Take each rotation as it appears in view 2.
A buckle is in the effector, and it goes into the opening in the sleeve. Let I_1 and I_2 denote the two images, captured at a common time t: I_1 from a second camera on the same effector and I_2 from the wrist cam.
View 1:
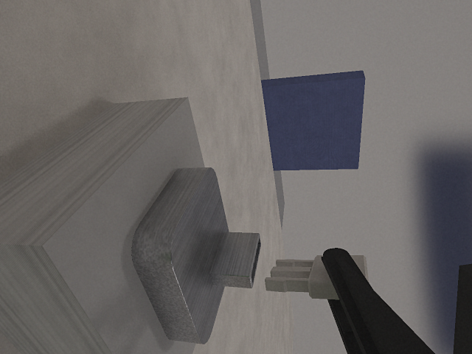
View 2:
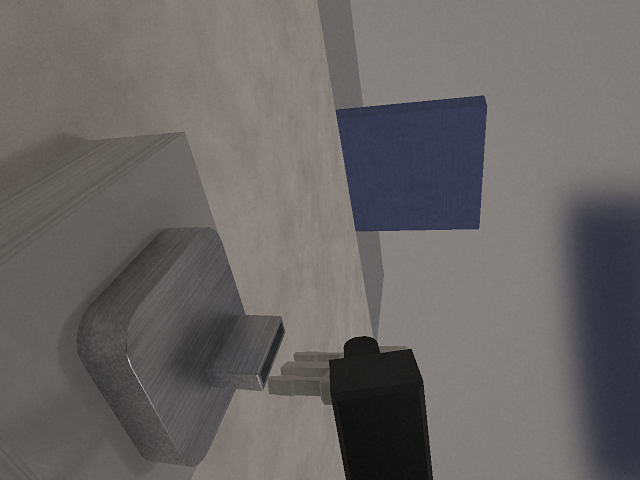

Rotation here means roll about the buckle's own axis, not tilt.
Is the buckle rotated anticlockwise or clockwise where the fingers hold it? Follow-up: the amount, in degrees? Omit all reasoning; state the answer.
clockwise, 14 deg
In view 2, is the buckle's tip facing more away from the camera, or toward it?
away
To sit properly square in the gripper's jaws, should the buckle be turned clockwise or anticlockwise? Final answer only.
anticlockwise
